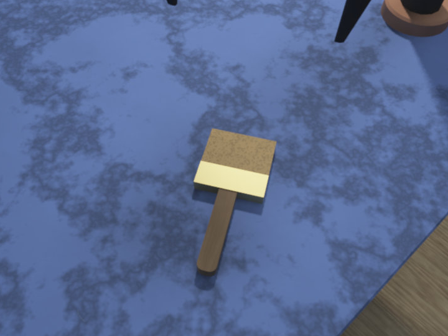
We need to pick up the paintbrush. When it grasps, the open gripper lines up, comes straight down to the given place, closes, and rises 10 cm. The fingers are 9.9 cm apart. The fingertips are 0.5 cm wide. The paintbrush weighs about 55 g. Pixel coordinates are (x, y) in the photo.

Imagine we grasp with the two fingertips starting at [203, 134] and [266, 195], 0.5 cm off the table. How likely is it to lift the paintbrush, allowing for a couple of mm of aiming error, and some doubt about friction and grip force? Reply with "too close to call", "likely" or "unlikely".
too close to call
